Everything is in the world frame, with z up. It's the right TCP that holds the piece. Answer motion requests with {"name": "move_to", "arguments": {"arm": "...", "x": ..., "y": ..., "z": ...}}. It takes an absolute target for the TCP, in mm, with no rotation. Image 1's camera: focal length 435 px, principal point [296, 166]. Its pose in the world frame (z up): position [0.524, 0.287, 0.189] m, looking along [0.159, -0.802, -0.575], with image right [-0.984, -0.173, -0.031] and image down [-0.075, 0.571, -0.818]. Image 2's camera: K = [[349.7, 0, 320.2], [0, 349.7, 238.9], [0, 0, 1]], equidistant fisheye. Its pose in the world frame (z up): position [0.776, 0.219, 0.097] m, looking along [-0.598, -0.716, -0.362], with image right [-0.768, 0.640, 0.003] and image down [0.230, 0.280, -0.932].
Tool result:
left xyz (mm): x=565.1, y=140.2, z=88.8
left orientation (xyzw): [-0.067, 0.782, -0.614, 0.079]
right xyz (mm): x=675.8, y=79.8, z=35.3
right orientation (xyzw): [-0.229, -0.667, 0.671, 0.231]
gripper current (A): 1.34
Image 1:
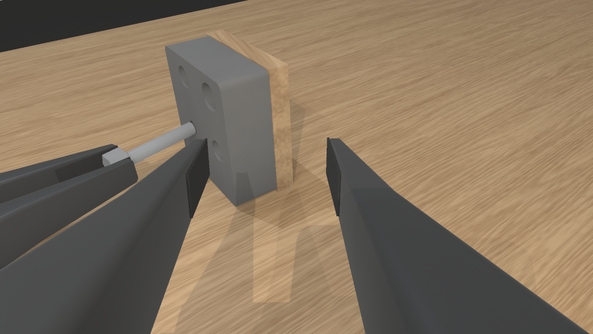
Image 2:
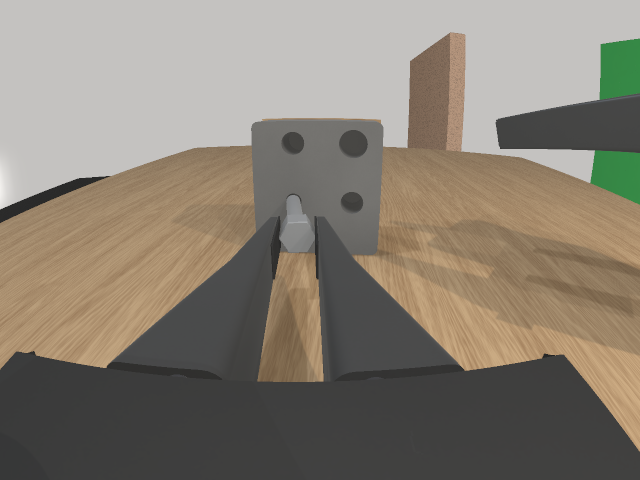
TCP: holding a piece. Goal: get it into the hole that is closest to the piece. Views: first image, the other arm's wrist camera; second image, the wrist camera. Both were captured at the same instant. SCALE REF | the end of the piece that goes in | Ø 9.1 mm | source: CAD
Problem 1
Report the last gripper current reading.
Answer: 1.34 A
